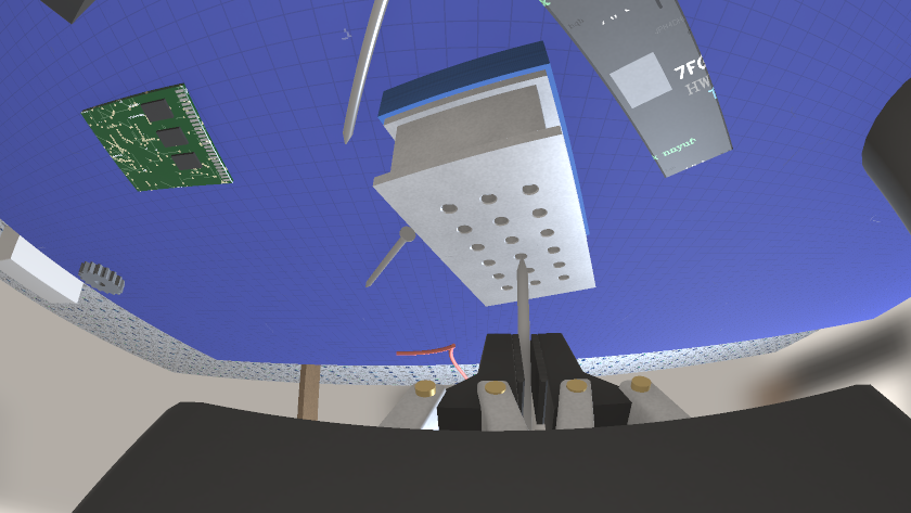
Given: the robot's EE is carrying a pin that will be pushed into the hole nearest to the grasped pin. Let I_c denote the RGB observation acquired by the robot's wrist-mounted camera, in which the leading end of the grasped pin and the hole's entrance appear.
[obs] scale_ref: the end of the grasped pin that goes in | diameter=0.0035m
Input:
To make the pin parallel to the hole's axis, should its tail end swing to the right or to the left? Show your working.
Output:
Tip at [521, 256]
50 mm back along its center line: [525, 412]
If it were straight, that would be at [535, 412]
The difference has a component of 10.0 px to the left
At about 3.54 px/mm, that's 10.0 / 3.54 = 2.8 mm
Its tail end leans asin(2.8 / 50) = 3° that way, so its tip points to the right
So: right
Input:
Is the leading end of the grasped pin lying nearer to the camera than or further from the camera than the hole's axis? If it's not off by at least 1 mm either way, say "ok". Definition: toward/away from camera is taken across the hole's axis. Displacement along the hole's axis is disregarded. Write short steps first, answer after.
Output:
Tip at [521, 256], hole at [520, 256]
Gap along the axis ≈ 1.3 mm
Pushed straight in, it lands at [521, 253]
Its miss has a component of 3.4 px nearer to the camera
Scale that way ≈ 1.46 px/mm
Offset = 3.4 / 1.46 = 2.3 mm
So: nearer
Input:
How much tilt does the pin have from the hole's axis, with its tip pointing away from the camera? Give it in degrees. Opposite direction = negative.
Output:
1
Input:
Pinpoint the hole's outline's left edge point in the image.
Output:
[514, 257]
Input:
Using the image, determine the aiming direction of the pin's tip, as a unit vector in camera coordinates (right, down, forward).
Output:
[0.01, -0.90, 0.45]
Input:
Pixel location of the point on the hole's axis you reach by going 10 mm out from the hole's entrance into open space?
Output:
[523, 283]
